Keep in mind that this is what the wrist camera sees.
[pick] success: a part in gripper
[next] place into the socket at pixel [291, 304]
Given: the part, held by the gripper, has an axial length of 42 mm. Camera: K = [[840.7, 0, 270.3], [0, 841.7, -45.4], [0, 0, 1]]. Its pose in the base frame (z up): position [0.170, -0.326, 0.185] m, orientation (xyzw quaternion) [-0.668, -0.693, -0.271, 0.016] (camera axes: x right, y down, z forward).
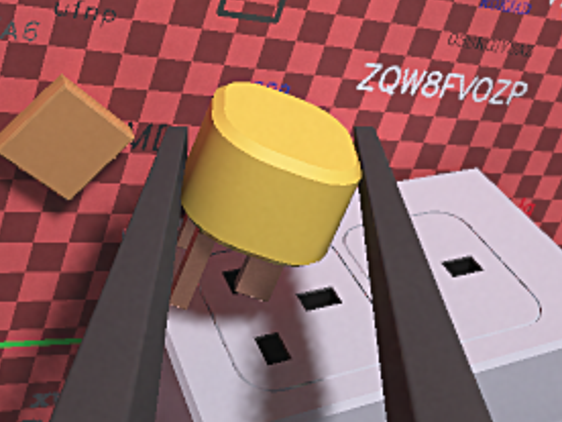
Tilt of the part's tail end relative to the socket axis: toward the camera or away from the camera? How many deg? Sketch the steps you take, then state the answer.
If it were straight, the part would be seen about 49° from end-on
It's seen about 58° from end-on
Its tail end leans 58 - 49 = 9° away from the camera, so its leading end points toward the camera
Answer: away, 9°
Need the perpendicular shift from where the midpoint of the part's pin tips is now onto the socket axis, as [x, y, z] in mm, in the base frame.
[0.0, 18.6, 1.2]
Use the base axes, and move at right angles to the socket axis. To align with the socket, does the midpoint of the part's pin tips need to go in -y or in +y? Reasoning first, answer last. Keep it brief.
Move right ≈ 17.1 mm, along [0.00, 0.89, 0.46]
Move away from the camera ≈ 7.4 mm, along [0.00, 0.46, -0.89]
y: 17.1 × 0.89 + 7.4 × 0.46 = 18.6 mm
Answer: +y
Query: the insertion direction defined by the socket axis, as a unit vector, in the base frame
[1.00, 0.00, 0.00]
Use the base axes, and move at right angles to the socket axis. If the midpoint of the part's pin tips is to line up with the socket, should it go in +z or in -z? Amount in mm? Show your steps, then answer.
Move right ≈ 17.1 mm, along [0.00, 0.89, 0.46]
Move away from the camera ≈ 7.4 mm, along [0.00, 0.46, -0.89]
z: 17.1 × 0.46 + 7.4 × -0.89 = 1.3 mm
Answer: +z, 1.3 mm
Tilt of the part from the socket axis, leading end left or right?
left
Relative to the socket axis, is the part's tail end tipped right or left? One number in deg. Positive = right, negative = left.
15
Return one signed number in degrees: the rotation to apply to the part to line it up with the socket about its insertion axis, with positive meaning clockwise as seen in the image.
-23
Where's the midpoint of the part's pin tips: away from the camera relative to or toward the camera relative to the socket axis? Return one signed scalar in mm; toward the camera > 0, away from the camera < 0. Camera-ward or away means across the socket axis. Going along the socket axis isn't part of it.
7.4
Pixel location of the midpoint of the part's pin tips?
(220, 282)
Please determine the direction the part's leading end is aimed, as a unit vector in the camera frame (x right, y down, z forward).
[-0.37, 0.91, 0.19]
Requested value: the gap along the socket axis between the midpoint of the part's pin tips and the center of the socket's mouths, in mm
10.0 mm
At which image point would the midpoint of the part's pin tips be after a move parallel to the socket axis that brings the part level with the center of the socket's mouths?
(216, 317)
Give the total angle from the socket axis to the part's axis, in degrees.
18°
